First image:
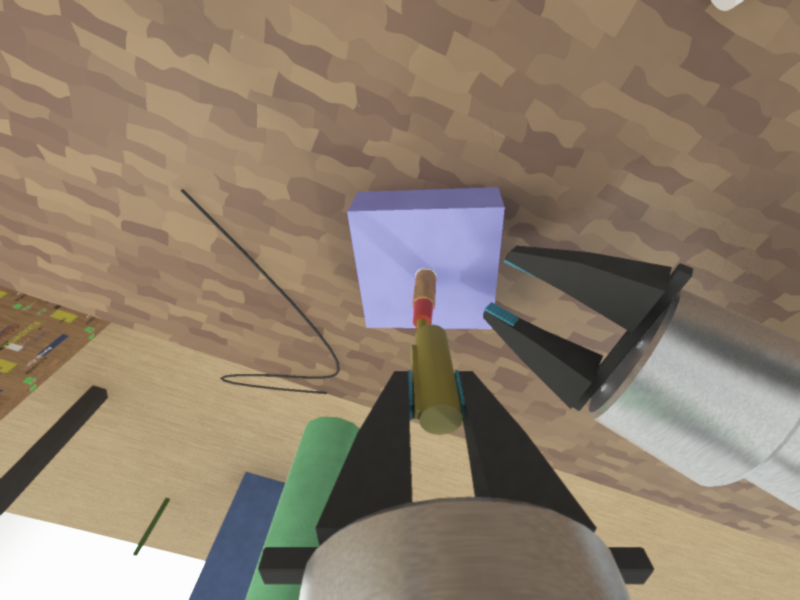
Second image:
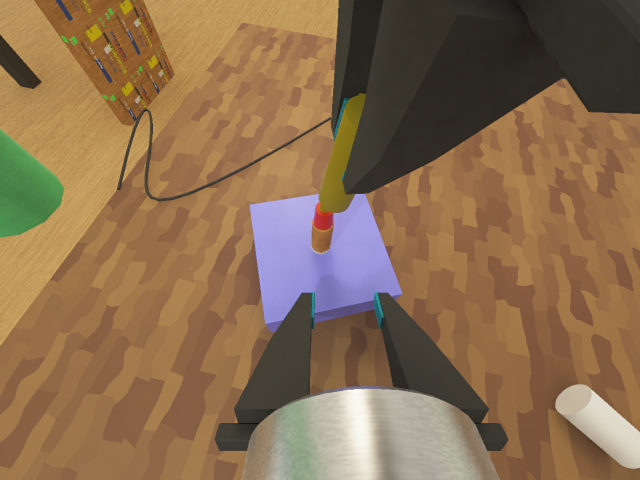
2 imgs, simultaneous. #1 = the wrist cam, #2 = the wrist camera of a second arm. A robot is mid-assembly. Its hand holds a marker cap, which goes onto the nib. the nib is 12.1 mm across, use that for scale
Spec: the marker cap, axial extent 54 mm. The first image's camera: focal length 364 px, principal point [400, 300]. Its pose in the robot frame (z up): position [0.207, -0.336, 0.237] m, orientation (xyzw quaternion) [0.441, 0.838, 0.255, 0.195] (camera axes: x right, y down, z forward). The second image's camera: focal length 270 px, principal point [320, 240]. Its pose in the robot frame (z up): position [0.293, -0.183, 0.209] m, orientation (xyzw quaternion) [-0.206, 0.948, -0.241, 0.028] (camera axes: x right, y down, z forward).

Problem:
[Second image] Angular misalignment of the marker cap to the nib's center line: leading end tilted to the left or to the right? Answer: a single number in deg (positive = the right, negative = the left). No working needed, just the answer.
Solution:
-7.6
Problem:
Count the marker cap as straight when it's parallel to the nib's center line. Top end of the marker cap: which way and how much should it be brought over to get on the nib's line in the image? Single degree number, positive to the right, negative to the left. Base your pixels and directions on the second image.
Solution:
-7.6°
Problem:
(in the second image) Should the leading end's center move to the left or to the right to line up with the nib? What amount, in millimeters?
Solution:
4.6 mm left
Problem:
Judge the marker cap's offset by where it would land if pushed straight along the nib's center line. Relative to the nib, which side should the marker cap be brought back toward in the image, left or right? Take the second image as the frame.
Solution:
Left
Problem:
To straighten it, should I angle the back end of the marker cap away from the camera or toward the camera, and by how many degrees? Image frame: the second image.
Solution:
Away from the camera, 4.0 degrees
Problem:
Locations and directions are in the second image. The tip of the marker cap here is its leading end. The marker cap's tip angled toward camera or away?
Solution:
away
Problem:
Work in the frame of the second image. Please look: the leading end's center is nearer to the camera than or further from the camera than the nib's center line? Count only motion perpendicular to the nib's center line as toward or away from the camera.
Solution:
Nearer
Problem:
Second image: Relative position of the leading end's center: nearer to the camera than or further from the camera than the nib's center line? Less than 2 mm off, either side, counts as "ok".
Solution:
Nearer
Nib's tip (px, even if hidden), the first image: [421, 334]
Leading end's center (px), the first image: [430, 337]
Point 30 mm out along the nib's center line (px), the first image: [417, 376]
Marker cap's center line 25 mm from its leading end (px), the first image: [434, 369]
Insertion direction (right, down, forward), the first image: [0.10, -0.60, 0.79]
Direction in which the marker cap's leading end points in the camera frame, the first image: [0.00, -0.51, 0.86]
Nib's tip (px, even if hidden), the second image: [325, 198]
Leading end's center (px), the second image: [334, 198]
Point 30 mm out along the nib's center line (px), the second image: [330, 157]
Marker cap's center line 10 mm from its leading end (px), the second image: [339, 187]
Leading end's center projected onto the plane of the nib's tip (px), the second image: [333, 205]
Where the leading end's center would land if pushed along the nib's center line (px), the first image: [431, 330]
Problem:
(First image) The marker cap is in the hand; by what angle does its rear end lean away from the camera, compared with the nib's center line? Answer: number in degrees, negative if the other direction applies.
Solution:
-6.3
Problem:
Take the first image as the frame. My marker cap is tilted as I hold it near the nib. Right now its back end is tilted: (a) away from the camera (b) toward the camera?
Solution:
b
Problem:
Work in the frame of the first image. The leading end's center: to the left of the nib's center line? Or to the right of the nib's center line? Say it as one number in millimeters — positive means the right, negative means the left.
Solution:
5.2
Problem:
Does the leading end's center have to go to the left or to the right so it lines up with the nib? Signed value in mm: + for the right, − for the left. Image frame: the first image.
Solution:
-5.2
